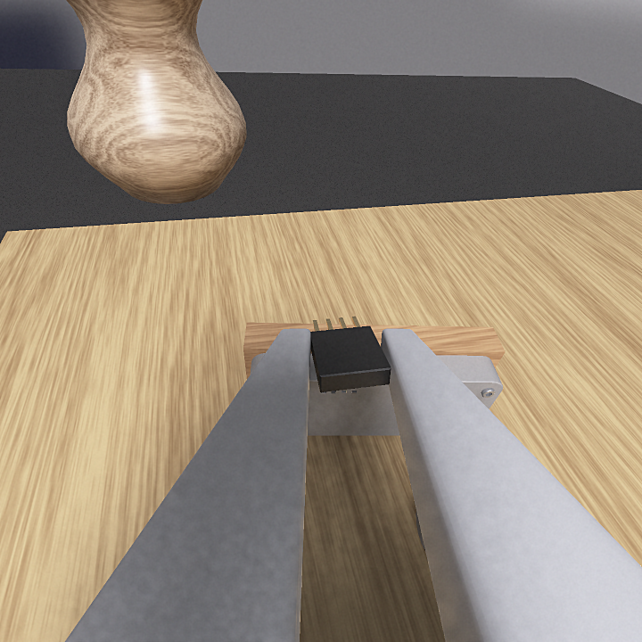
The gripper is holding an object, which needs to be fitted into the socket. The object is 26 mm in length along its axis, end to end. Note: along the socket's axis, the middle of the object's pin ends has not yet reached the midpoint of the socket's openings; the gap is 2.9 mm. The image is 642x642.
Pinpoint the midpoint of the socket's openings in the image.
[338, 392]

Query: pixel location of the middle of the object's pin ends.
[334, 319]

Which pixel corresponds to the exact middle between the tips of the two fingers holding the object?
[345, 339]

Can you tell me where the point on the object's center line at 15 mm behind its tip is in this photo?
[345, 351]

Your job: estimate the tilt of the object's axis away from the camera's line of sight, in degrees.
31

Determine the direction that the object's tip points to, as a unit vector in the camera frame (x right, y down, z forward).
[-0.14, -0.49, 0.86]

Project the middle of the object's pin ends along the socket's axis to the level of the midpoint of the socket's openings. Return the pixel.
[333, 312]

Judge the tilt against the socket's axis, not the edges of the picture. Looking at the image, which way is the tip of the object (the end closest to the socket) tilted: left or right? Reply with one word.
left

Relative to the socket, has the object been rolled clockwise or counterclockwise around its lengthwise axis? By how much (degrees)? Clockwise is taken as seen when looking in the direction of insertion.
4° counterclockwise

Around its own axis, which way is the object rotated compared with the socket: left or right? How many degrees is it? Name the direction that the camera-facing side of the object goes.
4° left

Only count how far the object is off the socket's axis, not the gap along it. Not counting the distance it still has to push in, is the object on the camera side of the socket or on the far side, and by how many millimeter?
On the camera side, 38.3 mm.

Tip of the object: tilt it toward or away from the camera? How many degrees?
Toward, 15°

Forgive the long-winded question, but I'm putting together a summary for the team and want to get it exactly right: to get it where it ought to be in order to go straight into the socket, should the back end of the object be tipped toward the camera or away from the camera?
Away

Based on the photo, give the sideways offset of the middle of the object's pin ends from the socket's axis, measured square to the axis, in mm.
38.3
